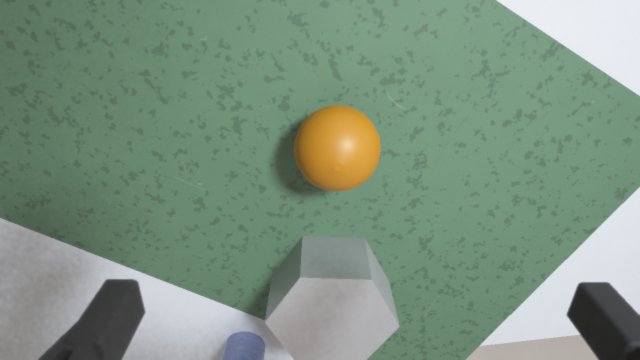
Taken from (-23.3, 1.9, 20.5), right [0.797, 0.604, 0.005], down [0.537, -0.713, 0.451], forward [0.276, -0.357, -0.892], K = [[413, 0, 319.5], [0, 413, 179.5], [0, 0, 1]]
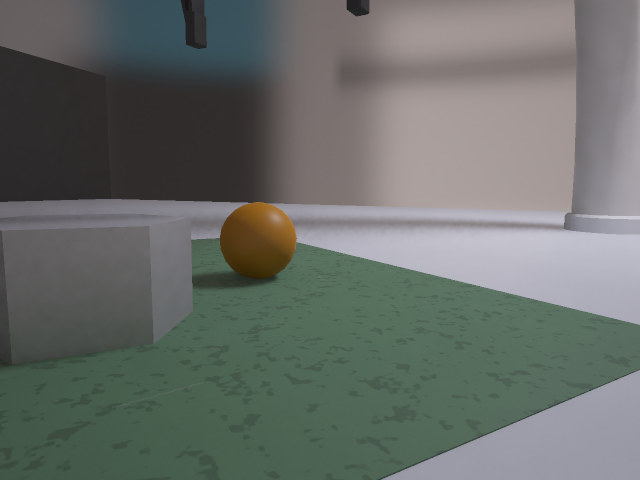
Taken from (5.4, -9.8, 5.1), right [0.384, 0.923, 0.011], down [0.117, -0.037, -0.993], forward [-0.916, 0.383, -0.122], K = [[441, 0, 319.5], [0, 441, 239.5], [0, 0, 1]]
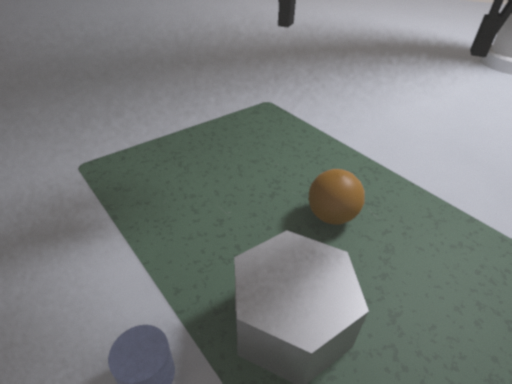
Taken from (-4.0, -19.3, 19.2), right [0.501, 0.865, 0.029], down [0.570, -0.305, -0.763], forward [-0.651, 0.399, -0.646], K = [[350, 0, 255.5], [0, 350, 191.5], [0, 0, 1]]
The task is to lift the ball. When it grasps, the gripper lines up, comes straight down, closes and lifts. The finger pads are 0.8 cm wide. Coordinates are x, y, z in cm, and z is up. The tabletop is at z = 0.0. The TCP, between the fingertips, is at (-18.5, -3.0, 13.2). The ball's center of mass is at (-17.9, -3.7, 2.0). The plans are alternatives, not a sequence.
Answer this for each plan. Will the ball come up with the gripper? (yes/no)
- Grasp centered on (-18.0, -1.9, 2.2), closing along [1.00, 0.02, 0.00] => no
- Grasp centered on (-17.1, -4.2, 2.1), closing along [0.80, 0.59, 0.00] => yes
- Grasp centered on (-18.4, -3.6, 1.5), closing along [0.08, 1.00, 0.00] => yes
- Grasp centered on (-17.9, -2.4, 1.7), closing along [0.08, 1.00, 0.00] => yes
